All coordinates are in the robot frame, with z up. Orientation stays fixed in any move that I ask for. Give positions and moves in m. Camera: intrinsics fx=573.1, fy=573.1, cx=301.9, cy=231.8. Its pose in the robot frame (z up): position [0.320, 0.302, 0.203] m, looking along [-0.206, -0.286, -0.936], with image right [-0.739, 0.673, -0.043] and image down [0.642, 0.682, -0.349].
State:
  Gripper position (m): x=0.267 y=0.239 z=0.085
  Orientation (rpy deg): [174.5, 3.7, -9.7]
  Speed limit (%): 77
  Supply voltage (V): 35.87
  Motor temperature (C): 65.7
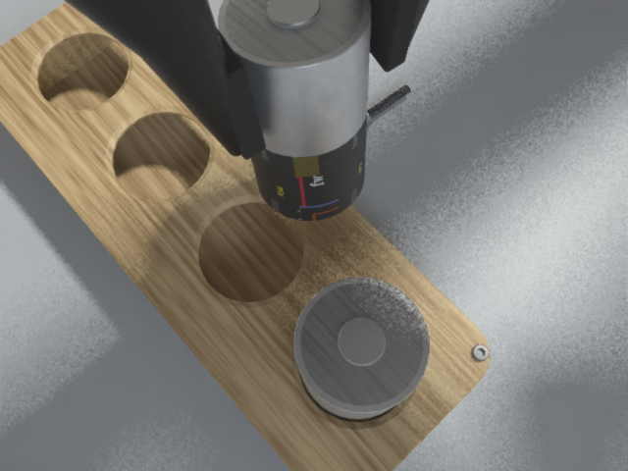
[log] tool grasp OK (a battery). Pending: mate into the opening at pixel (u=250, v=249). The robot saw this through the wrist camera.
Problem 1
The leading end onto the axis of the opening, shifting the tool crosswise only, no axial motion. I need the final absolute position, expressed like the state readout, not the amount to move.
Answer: x=0.294 y=0.239 z=0.085
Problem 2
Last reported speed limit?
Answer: 77%
